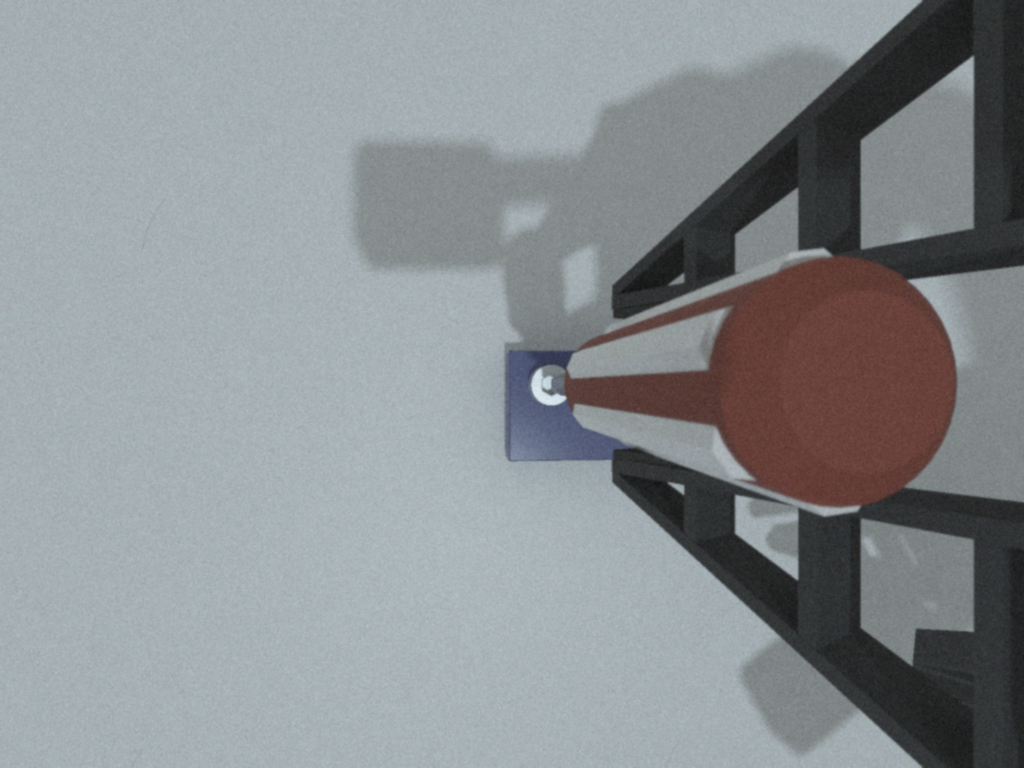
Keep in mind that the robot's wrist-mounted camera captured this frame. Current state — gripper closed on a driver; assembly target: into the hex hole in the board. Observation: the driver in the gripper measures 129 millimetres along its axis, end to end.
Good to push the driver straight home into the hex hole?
Yes. It's lined up and straight, so guide it straight in.

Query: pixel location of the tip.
(560, 384)

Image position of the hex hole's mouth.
(551, 385)

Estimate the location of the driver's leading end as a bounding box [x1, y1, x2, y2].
[550, 374, 569, 395]

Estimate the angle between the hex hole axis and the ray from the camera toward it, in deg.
9 degrees

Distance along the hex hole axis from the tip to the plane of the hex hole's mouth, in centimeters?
Can't tell exactly when looking along the axis: about 0.80 to 2.70 cm. A look from the side would settle it.

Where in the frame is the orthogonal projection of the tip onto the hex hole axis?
(560, 384)

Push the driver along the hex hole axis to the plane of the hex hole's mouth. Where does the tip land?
(551, 385)
